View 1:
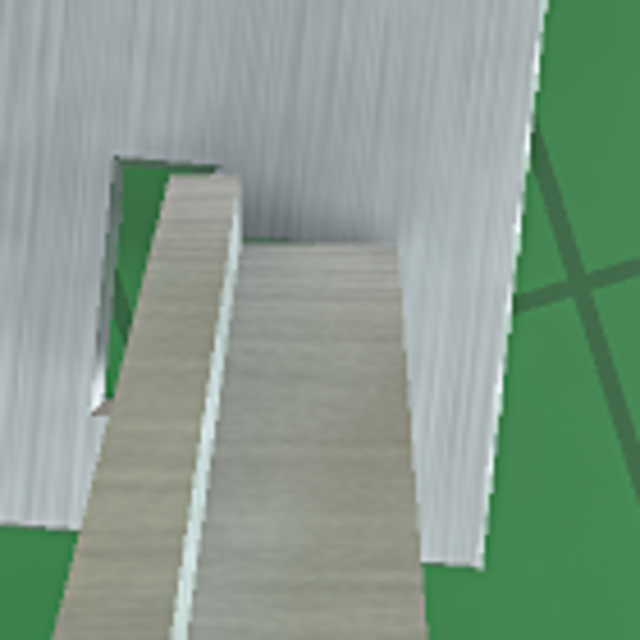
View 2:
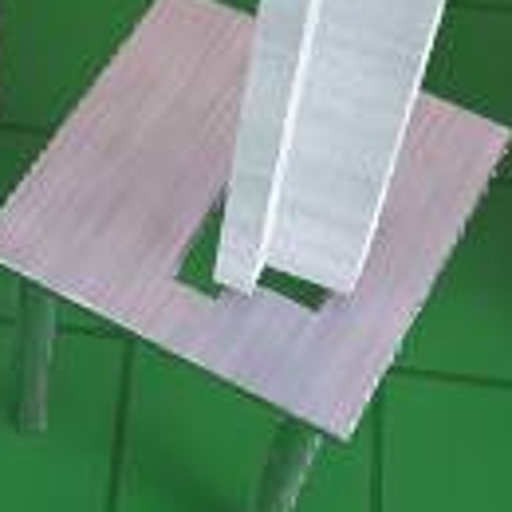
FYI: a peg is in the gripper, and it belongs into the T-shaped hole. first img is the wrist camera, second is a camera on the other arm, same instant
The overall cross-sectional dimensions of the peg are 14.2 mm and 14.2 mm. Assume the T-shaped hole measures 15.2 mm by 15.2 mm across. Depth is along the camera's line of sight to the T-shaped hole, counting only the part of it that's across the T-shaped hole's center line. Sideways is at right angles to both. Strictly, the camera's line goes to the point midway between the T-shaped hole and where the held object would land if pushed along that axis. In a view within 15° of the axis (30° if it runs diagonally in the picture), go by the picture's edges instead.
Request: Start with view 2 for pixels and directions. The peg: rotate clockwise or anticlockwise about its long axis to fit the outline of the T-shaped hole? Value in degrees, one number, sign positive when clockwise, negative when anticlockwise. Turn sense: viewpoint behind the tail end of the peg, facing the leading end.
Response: 5
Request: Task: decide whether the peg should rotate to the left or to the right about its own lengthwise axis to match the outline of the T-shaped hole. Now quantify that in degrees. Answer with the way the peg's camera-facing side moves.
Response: 5° left
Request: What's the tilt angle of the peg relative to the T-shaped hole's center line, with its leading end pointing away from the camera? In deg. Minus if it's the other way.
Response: 0
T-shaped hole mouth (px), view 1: [234, 298]
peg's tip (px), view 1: [283, 285]
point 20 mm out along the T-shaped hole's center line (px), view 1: [235, 395]
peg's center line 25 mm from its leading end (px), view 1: [274, 408]
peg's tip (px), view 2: [295, 256]
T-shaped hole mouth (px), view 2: [266, 254]
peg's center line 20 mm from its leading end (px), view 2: [322, 147]
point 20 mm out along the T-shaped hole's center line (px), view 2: [296, 148]
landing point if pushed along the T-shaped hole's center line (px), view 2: [295, 258]
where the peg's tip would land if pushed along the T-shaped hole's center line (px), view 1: [283, 283]
